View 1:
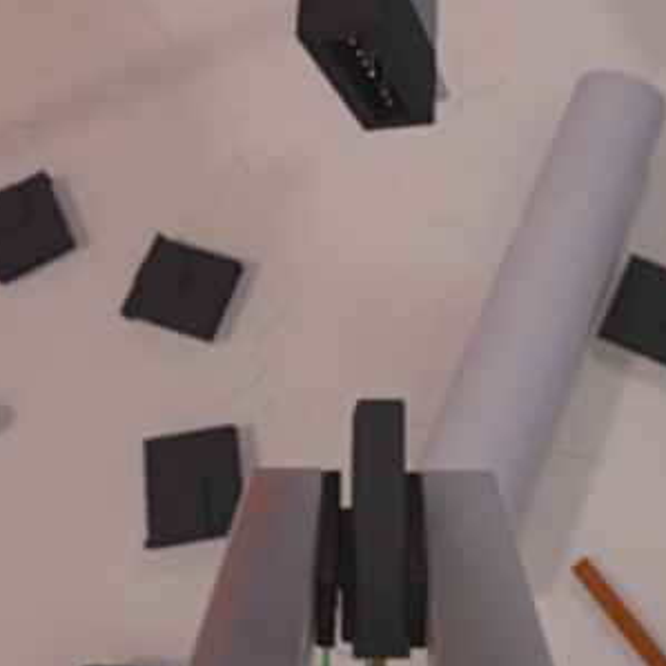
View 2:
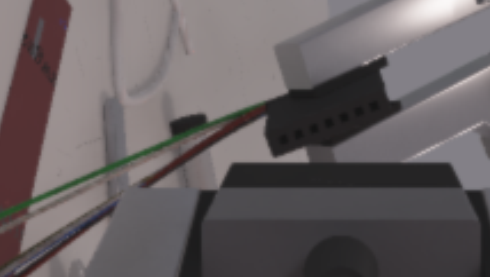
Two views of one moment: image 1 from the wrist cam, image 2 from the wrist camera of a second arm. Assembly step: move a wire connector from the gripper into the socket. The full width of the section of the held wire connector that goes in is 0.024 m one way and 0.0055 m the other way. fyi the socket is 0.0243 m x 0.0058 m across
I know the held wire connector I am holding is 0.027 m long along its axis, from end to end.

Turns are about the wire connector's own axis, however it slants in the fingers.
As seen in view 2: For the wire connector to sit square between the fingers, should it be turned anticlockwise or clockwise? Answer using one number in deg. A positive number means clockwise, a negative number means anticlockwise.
3
